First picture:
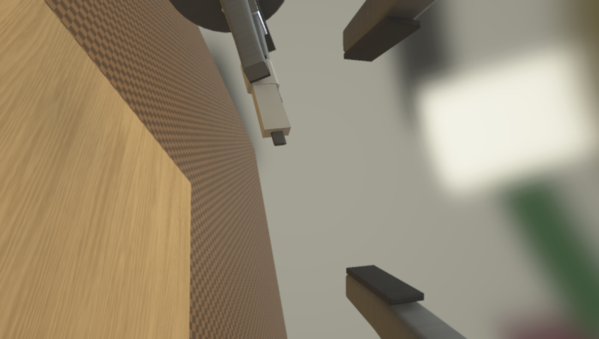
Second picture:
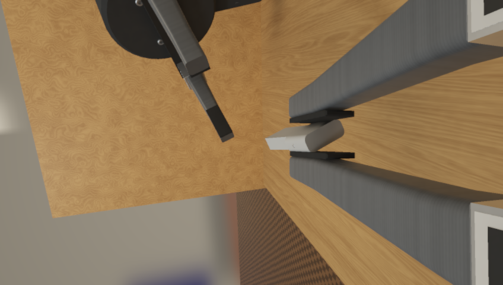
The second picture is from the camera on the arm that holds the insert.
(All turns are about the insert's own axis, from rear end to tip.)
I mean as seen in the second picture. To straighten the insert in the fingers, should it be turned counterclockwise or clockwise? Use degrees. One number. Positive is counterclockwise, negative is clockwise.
-26

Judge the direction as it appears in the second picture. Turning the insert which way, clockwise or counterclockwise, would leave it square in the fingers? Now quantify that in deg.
Clockwise, 26°

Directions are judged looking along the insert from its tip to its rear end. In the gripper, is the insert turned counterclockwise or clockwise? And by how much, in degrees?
Clockwise, 26°

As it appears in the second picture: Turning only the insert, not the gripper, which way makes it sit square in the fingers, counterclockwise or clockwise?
Clockwise

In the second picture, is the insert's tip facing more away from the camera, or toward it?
Away
